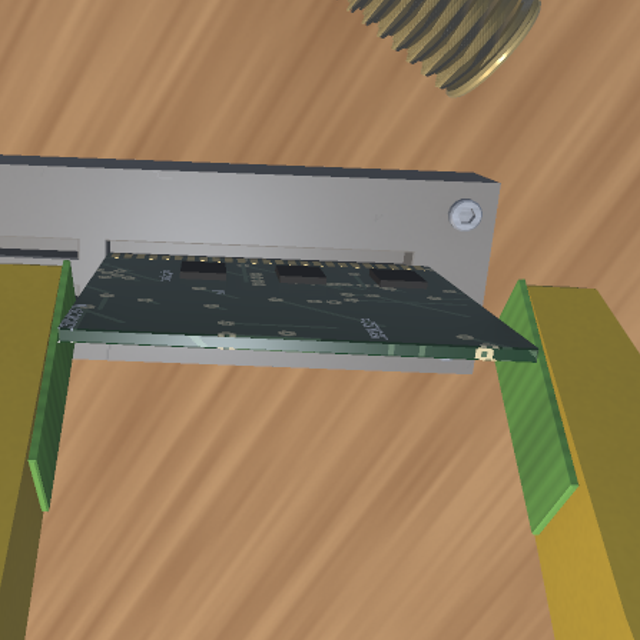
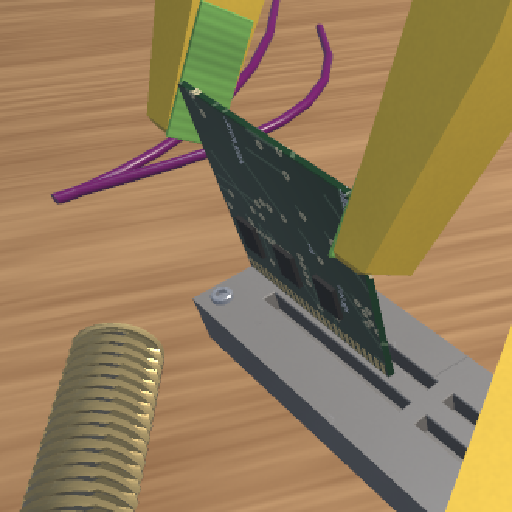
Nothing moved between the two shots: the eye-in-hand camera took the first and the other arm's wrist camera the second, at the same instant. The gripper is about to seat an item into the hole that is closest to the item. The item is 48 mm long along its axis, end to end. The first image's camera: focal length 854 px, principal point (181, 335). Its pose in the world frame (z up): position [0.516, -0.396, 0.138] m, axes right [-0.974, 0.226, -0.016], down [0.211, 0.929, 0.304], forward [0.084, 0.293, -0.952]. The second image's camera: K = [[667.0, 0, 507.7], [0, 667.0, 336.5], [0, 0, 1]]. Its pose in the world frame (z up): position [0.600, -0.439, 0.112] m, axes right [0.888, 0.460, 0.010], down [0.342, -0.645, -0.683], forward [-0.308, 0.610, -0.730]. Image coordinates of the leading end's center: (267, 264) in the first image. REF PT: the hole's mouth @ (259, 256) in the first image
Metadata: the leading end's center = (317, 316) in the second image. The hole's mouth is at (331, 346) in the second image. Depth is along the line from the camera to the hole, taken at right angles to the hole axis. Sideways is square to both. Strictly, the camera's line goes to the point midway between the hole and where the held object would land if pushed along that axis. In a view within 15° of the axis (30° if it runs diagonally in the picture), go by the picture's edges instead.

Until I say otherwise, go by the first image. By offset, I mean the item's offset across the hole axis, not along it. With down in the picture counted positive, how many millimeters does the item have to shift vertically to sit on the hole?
1.1 mm
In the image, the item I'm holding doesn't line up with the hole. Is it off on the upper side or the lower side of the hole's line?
upper
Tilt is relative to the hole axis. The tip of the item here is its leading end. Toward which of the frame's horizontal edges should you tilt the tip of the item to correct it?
Toward the top edge
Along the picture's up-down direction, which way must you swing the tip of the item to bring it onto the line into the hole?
Upward
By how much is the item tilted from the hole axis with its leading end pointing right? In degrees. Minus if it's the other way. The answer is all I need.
1
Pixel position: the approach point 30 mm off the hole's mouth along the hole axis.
(274, 302)
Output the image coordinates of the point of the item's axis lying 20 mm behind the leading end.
(276, 290)
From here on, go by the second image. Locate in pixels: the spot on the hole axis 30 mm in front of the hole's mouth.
(305, 250)
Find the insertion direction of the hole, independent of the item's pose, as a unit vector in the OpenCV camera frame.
[-0.01, 0.68, 0.73]
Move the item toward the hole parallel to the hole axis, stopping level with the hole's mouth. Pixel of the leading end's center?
(326, 348)
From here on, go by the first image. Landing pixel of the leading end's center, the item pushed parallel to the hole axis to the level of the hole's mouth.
(262, 250)
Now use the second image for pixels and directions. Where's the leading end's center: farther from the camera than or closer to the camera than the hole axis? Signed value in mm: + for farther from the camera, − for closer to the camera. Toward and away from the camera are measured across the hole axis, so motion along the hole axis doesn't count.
-0.1
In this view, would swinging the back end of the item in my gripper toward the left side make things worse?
Yes
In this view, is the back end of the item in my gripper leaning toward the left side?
Yes
